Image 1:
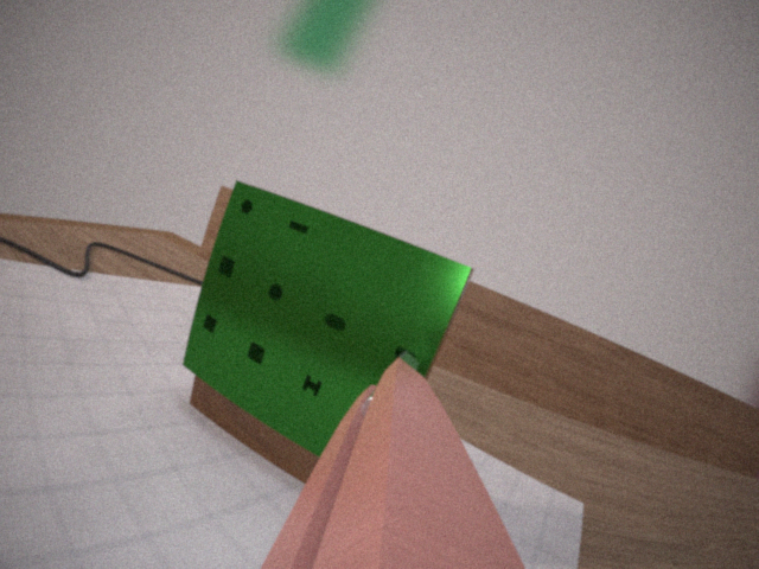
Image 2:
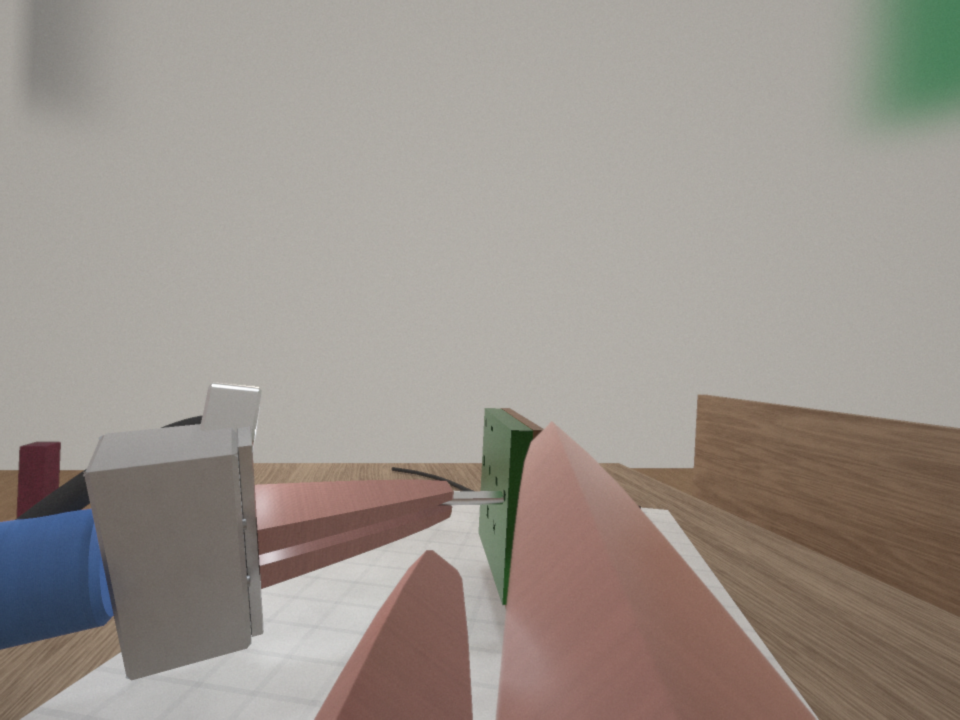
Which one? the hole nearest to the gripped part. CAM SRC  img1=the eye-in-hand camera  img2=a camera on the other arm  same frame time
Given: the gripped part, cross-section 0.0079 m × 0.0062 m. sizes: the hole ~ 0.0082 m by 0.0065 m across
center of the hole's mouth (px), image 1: [404, 355]
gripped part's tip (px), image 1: [408, 360]
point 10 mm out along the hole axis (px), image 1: [398, 360]
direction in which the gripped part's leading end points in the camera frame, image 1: [0.21, -0.03, 0.98]
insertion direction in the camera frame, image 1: [0.28, 0.01, 0.96]
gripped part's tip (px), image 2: [502, 497]
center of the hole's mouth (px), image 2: [504, 494]
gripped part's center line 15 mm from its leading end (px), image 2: [477, 497]
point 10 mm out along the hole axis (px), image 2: [488, 494]
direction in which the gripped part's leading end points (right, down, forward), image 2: [0.98, 0.04, 0.21]
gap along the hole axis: 1.8 mm
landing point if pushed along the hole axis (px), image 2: [505, 497]
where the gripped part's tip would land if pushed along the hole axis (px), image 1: [409, 359]

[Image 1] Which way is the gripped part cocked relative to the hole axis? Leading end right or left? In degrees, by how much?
3.9 degrees left

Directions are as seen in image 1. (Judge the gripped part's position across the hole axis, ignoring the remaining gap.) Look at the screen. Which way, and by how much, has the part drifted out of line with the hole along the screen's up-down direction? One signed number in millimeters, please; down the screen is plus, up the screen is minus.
+1.9 mm

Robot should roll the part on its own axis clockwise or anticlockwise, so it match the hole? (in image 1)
anticlockwise

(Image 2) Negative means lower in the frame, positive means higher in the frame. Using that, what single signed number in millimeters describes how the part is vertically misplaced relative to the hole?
-1.6 mm

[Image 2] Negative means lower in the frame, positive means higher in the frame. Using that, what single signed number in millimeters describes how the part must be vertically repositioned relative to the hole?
+1.6 mm

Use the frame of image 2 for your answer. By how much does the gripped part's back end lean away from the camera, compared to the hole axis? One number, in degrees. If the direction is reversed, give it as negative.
-4.1

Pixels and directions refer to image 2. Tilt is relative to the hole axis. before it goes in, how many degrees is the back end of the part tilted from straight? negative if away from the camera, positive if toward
+4.1°
